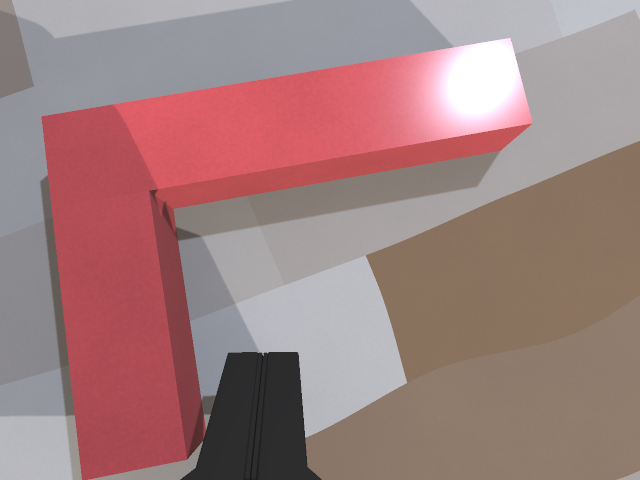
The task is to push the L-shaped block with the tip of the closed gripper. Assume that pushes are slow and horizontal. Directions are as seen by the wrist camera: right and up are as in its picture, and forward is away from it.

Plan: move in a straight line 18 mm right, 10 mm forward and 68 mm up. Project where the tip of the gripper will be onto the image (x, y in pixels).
(342, 94)

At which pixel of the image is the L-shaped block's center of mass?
(239, 198)

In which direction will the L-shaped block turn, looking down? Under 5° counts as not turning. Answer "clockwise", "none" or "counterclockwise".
counterclockwise

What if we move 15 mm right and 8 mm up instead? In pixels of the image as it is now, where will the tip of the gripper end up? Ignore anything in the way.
(334, 351)

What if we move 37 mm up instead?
(265, 219)

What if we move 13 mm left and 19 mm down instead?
(206, 469)

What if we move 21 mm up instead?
(265, 292)
